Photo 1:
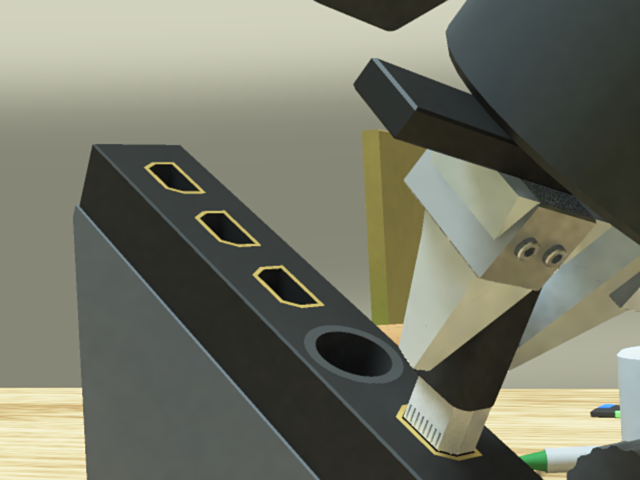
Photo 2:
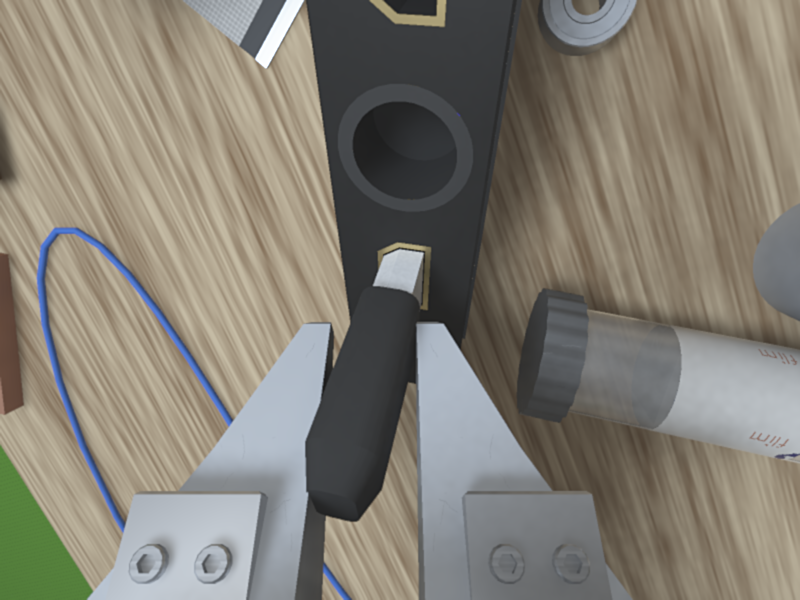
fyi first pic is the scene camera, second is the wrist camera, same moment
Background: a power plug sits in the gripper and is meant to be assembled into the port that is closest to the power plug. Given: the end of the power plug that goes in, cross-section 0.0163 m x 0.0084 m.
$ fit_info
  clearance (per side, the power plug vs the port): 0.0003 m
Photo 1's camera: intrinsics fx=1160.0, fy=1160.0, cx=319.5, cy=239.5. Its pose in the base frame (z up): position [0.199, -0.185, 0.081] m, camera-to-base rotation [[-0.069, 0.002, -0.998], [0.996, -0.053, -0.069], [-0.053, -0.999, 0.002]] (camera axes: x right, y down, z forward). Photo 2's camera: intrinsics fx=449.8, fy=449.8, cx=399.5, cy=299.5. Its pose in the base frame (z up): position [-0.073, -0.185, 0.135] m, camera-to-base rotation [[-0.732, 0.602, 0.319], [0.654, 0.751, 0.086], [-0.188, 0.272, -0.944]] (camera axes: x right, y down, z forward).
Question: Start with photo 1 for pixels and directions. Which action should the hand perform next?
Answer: It's lined up and straight, so slide it straight in.
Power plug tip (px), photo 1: (434, 430)
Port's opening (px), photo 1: (434, 431)
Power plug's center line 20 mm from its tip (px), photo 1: (465, 351)
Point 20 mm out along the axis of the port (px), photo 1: (465, 352)
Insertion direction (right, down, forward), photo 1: [-0.27, 0.87, 0.41]
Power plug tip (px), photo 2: (403, 277)
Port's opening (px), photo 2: (403, 276)
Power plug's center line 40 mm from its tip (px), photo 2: (350, 449)
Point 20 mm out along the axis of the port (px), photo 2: (381, 349)
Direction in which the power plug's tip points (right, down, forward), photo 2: [0.22, -0.72, 0.65]
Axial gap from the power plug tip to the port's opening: 0 mm
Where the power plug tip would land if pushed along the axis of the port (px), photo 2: (403, 276)
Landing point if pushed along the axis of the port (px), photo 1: (434, 431)
